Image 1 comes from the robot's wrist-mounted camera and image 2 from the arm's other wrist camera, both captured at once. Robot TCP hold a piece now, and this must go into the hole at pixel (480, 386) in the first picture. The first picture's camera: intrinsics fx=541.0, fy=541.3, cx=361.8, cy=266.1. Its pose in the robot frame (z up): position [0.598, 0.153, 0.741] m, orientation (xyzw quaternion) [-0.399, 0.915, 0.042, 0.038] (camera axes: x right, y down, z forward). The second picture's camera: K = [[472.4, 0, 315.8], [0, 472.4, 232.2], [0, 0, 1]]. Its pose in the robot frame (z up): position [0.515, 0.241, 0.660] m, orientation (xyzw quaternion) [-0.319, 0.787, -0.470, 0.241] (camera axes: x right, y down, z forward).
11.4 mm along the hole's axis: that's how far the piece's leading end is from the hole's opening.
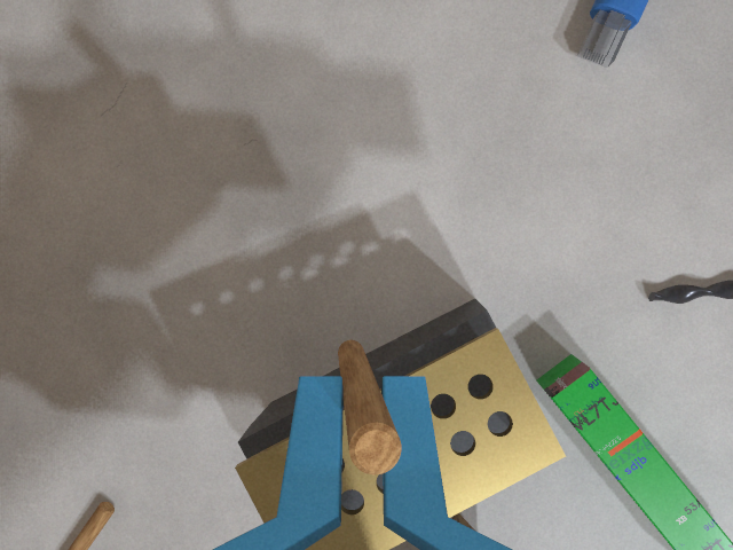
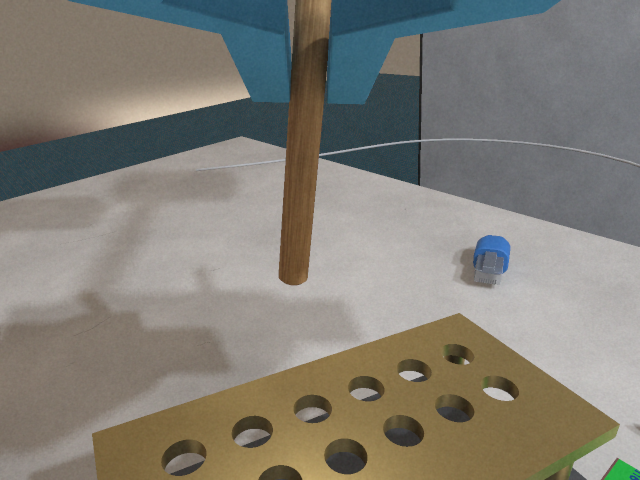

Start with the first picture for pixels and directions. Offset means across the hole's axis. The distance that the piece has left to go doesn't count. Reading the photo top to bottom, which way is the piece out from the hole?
Toward the top
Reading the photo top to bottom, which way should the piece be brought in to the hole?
Toward the bottom
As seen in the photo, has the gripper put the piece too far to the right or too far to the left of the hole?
It has put it too far to the left.
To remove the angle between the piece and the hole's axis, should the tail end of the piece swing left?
yes
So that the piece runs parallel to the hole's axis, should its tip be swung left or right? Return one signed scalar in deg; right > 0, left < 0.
4
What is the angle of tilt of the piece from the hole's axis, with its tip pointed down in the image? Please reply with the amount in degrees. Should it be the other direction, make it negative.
-1
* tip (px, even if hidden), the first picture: [350, 352]
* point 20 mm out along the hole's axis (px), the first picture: [498, 404]
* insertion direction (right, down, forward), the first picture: [0.01, 0.00, 1.00]
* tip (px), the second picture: [292, 279]
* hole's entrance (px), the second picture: [457, 353]
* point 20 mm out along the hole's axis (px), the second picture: [470, 272]
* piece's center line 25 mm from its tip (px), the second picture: [300, 174]
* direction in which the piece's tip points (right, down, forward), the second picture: [-0.09, 0.91, 0.41]
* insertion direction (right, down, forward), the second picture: [-0.02, 0.92, 0.40]
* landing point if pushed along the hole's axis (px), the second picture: [293, 321]
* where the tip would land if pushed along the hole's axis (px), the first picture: [351, 346]
